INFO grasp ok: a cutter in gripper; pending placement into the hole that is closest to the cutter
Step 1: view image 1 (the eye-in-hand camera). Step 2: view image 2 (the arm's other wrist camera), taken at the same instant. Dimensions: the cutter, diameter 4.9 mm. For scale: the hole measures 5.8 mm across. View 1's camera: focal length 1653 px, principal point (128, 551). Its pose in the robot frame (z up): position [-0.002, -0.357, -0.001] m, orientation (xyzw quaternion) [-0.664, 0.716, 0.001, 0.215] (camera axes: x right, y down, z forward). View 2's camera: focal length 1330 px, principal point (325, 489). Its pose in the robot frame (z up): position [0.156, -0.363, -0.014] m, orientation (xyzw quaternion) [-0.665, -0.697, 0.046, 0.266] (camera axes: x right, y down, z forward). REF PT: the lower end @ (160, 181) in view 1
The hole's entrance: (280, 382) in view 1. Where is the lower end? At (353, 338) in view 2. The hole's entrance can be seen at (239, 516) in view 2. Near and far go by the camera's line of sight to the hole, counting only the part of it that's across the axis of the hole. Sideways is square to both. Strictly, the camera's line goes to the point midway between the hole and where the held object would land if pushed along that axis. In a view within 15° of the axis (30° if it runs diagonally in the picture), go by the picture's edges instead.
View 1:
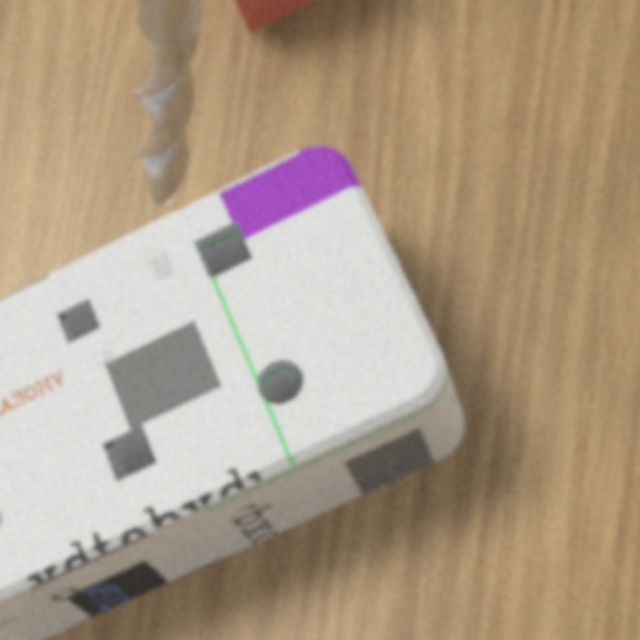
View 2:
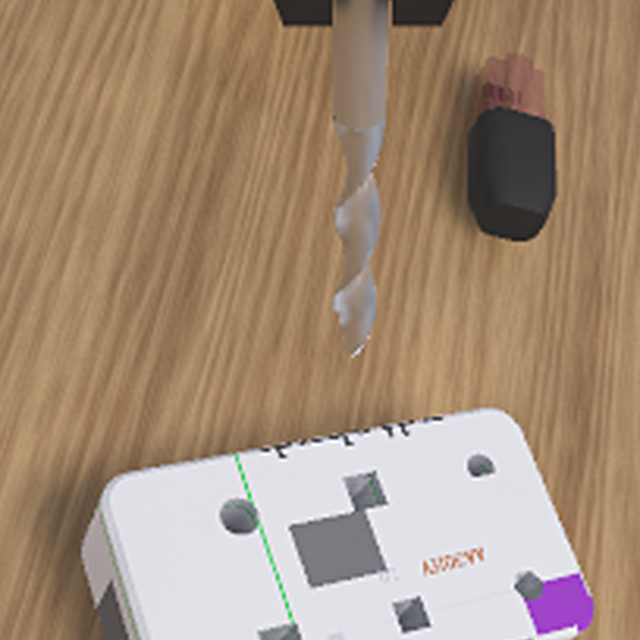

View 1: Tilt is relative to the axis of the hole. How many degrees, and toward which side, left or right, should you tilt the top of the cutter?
12 degrees, left

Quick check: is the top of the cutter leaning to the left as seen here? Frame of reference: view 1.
No.

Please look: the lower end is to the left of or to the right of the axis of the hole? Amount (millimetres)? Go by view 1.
0 mm

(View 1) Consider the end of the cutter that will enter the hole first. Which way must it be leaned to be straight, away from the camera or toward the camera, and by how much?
Toward the camera, 15°

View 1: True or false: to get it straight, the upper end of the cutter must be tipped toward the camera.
False
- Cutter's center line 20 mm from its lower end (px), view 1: (165, 85)
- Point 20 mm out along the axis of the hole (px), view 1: (238, 312)
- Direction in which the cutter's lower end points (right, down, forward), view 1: [0.00, 0.17, 0.99]
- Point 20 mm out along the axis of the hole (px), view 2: (279, 454)
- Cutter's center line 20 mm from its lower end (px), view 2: (356, 204)
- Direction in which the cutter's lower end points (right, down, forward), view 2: [0.00, 0.56, 0.83]
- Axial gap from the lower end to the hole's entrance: 49 mm
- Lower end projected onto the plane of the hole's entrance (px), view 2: (239, 516)
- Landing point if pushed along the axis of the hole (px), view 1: (280, 381)

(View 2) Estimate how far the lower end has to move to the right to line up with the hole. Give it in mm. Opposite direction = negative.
0

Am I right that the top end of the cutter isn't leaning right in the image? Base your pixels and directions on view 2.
Yes

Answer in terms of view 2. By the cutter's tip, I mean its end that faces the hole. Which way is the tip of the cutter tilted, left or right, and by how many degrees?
Right, 18 degrees
